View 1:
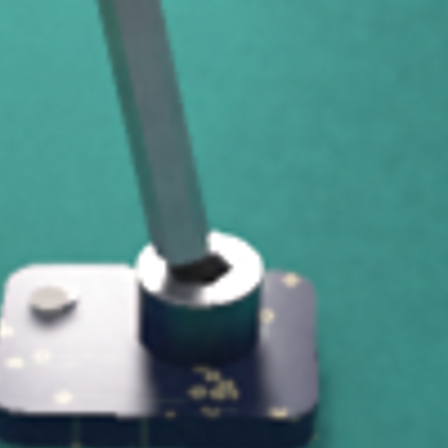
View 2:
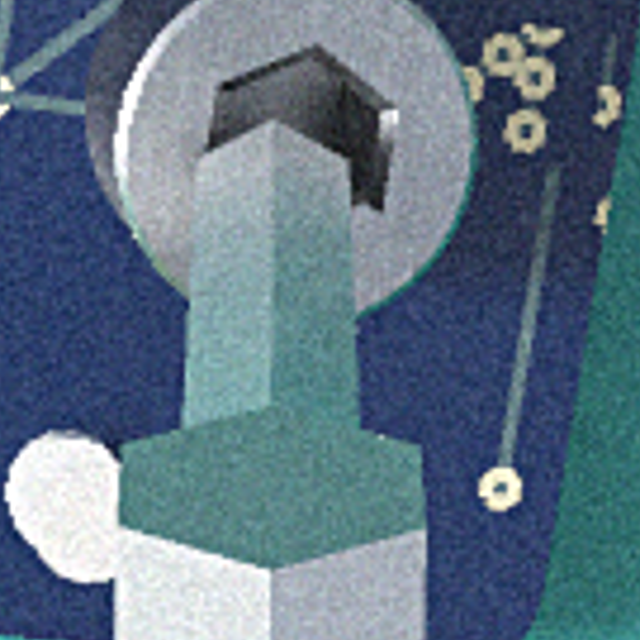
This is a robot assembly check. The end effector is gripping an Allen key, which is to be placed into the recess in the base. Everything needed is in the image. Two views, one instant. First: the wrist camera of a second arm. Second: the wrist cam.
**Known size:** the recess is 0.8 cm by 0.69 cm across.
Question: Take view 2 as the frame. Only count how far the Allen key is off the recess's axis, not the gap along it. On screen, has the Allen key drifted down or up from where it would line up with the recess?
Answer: Down
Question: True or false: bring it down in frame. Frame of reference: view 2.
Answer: False
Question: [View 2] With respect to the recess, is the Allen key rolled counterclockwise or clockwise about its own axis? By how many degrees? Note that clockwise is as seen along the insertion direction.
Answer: Counterclockwise, 10.3 deg
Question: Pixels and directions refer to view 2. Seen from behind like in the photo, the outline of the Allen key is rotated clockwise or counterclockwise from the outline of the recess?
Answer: counterclockwise
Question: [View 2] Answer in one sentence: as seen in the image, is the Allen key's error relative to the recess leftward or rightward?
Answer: Its error is leftward.
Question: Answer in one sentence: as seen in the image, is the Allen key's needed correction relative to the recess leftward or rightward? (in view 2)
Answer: Its needed correction is rightward.
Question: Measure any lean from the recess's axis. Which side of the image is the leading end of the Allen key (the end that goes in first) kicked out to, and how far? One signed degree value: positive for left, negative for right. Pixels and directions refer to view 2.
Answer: -10.6°
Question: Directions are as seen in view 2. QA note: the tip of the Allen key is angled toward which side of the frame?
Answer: Right
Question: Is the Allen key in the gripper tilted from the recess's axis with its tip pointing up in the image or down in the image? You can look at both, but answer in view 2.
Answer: Up
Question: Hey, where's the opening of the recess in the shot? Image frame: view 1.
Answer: x=199, y=267
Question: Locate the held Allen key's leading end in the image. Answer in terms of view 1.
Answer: x=184, y=255
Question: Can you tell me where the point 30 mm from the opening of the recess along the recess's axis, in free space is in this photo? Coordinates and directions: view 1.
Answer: x=202, y=59
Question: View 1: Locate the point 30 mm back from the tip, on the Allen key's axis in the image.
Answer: x=136, y=35
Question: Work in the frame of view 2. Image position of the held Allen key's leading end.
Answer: x=272, y=197
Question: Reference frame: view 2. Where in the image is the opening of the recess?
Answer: x=299, y=150
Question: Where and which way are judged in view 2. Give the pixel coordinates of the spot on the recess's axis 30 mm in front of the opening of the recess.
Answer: x=457, y=324
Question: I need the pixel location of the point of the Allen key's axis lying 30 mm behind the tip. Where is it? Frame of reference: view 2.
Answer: x=270, y=529
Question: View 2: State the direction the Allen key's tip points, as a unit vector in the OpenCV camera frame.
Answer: [0.01, -0.25, 0.97]
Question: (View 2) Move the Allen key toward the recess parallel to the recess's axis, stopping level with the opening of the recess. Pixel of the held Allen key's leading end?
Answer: x=268, y=192
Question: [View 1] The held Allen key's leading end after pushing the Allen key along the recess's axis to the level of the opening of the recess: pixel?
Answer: x=184, y=261
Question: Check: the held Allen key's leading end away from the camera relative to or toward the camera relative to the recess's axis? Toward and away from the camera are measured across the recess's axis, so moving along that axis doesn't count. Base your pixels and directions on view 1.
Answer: Away
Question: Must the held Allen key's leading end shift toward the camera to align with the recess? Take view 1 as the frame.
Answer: Yes
